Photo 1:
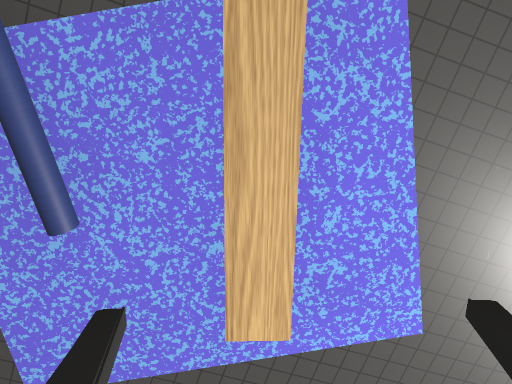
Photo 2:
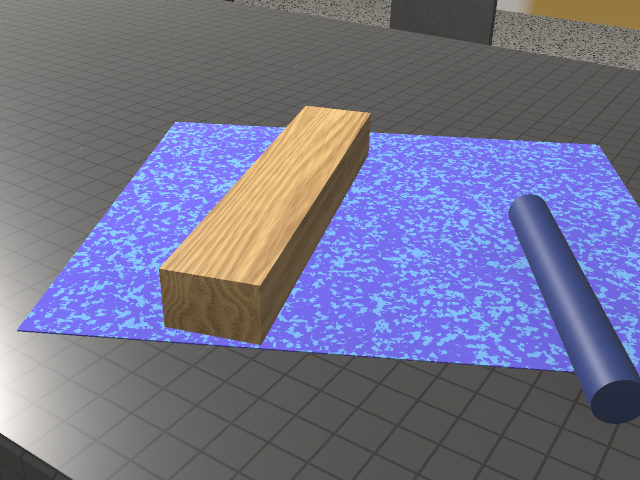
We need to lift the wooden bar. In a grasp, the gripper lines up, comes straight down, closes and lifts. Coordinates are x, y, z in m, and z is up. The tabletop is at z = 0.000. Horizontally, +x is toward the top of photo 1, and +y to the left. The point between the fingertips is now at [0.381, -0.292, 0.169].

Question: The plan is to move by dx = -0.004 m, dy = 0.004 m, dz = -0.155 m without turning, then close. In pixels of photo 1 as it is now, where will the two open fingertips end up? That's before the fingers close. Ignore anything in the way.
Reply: [176, 153] and [335, 151]

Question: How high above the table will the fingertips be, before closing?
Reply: 0.014 m

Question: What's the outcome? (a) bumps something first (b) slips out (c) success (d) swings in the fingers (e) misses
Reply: c

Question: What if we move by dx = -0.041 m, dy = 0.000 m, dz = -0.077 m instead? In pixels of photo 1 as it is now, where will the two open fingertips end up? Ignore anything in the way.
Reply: [171, 289] and [374, 285]

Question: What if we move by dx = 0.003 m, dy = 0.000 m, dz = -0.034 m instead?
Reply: [146, 242] and [421, 237]

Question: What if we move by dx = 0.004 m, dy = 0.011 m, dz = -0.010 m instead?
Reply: [89, 282] and [413, 275]

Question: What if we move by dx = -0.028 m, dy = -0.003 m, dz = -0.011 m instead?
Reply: [152, 373] and [446, 364]
